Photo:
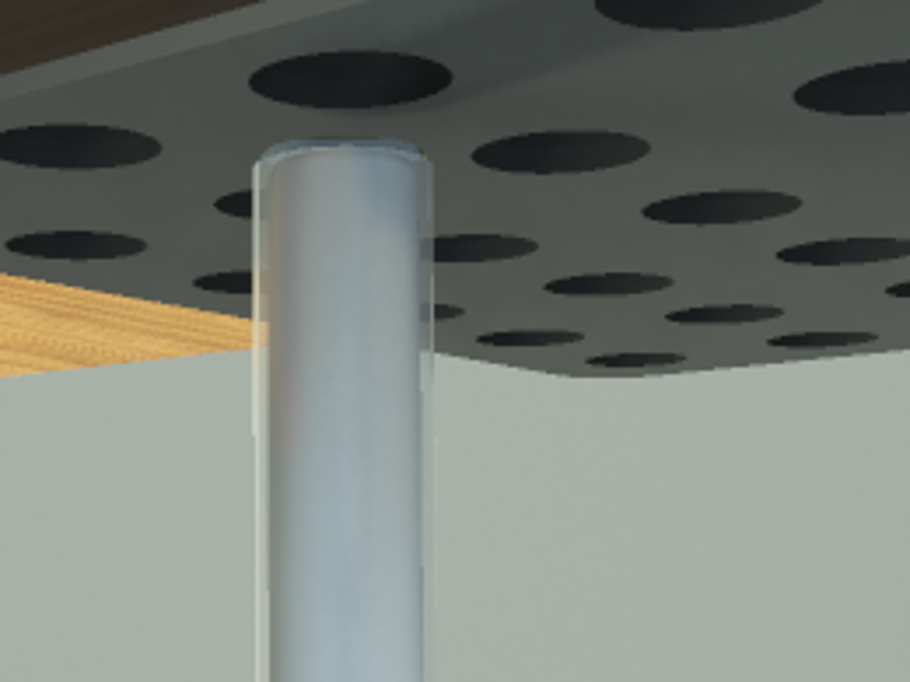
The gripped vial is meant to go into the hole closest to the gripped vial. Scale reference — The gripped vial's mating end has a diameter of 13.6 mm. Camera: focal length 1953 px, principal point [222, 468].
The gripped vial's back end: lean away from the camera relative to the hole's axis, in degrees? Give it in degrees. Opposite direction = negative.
0
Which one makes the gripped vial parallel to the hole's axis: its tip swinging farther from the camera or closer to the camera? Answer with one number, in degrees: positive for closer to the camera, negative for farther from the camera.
0
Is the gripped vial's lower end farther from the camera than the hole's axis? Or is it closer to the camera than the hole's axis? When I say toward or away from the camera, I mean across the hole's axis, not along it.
farther
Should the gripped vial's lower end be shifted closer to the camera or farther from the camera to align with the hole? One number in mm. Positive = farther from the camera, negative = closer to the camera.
-6.4
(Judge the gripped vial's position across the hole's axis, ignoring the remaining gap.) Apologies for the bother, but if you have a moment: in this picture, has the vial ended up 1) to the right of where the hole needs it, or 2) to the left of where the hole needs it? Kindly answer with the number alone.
2
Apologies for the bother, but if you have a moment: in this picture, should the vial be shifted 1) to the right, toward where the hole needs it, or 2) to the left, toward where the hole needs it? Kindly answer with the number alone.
1
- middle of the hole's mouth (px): [350, 81]
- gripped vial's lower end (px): [342, 155]
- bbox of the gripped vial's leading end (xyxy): [263, 134, 422, 174]
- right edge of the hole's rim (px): [453, 78]
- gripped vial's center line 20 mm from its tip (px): [344, 415]
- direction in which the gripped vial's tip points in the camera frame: [0.00, -1.00, 0.09]
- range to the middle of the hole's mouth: 14.6 cm
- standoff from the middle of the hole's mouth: 3.9 mm
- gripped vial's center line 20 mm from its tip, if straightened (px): [345, 415]
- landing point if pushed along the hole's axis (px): [342, 104]
